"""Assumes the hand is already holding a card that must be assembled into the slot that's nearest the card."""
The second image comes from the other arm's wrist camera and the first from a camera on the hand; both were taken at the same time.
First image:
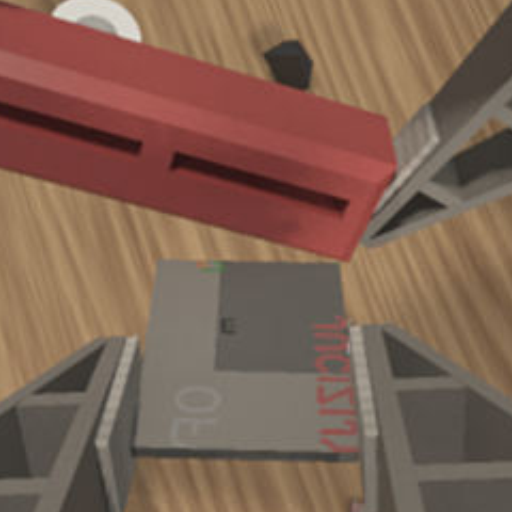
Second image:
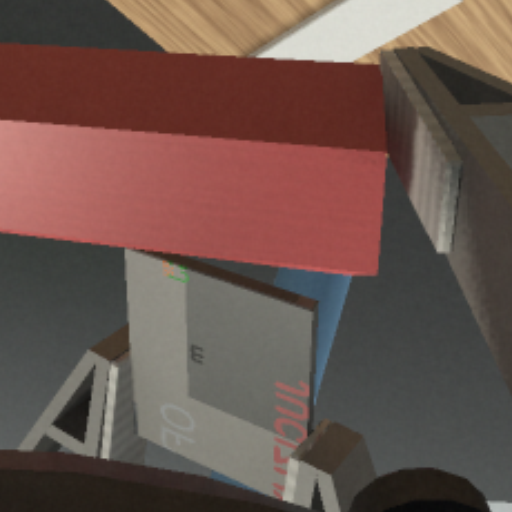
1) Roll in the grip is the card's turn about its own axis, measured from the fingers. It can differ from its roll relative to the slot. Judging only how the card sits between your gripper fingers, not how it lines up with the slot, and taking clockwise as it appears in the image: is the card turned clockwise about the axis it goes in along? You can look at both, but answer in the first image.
Yes
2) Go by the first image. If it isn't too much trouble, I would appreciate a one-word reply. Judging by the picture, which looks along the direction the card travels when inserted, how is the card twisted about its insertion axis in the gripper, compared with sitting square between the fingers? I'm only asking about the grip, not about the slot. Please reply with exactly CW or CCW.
CW
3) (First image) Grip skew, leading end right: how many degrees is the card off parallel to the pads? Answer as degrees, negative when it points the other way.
0
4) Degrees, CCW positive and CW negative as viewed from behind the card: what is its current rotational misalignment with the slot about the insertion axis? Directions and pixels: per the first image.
17°
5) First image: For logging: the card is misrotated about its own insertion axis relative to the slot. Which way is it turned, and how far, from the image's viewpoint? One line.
counterclockwise 17 degrees
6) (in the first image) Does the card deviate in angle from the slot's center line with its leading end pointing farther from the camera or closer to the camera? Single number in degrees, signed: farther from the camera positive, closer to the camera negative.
0
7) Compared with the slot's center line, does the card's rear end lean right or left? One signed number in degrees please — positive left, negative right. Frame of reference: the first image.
0
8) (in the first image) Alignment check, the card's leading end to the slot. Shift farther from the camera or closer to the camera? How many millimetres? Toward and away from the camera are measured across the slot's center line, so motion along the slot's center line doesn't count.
5.6 mm closer
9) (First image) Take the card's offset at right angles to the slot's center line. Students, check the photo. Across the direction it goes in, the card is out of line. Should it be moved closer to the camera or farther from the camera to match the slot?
Closer
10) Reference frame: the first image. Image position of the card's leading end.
(248, 266)
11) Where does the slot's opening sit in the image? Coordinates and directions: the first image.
(260, 186)
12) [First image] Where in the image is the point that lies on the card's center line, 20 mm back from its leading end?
(245, 373)
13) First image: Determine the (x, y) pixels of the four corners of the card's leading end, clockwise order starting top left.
(157, 258), (339, 261), (338, 274), (158, 270)
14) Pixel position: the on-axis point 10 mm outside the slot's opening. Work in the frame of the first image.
(260, 229)
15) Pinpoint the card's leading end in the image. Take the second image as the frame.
(216, 271)
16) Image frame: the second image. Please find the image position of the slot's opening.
(206, 226)
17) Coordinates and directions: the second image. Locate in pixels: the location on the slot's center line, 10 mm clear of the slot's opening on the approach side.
(207, 298)
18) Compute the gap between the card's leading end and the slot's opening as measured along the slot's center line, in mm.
10.7
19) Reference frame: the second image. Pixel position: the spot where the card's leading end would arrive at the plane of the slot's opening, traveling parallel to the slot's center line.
(216, 196)
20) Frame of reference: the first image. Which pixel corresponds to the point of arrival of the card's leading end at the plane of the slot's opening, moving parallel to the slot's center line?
(249, 219)
